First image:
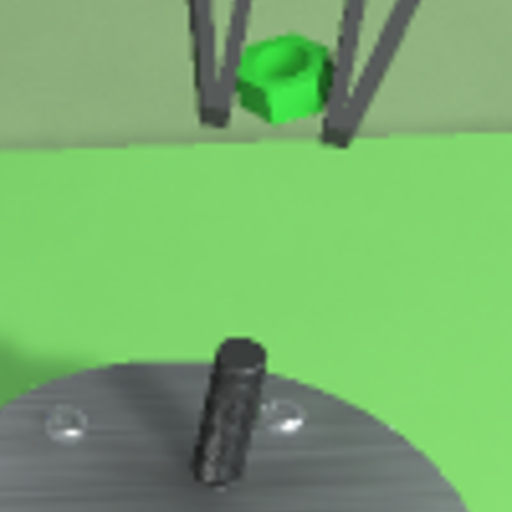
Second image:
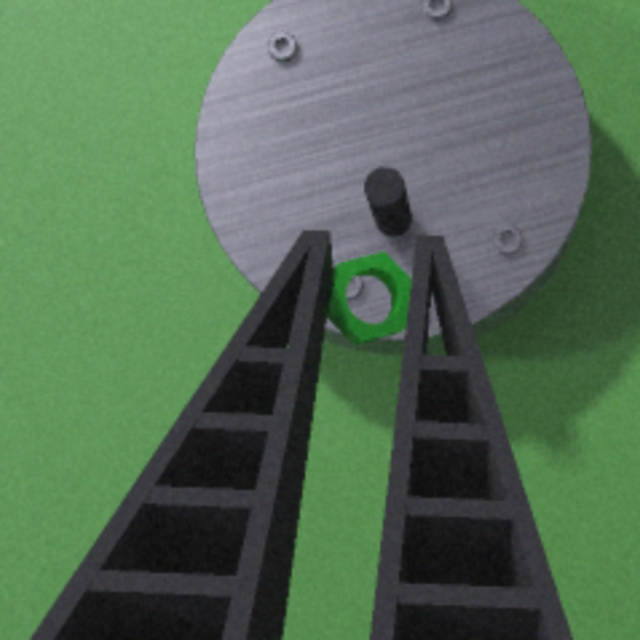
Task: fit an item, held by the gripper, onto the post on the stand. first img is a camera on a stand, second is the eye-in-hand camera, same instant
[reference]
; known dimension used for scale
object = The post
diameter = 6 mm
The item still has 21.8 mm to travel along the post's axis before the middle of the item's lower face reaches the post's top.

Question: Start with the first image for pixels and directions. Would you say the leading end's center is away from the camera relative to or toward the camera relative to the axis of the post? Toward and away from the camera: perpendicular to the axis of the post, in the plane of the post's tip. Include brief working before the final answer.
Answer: The first image: leading end at x=287, y=96, post at x=242, y=353
The second image: leading end at x=364, y=301, post at x=384, y=186
Let g be the gap along the axis, d the offset away from the first image's camera, and s the offset to the right in the first image
s ≈ -1.1 mm
In the first image it looks 30.0 mm out along the axis: 0.74 g + 0.68 d = 30.0
In the second image it looks -12.9 mm out along the axis: 0.28 g - 0.9 d + 0.33 s = -12.9
Solving: g = 21.6 mm, d = 20.6 mm
=> away
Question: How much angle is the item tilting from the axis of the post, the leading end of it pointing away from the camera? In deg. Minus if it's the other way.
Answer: 0
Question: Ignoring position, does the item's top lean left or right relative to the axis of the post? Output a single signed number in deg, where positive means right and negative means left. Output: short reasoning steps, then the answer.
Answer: Leading end at x=287, y=96
10 mm back along its center line: x=275, y=28
If it were straight, that would be at x=302, y=30
The difference has a component of 26.4 px left
At about 9.03 px/mm, that's 26.4 / 9.03 = 2.9 mm
Its top leans asin(2.9 / 10) = 17° that way, so its leading end points right
=> -17
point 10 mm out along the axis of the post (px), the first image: x=256, y=289
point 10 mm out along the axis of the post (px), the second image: x=378, y=166
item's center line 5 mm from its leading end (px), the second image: x=373, y=295
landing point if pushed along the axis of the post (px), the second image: x=379, y=329
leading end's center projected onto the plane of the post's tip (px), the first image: x=257, y=235
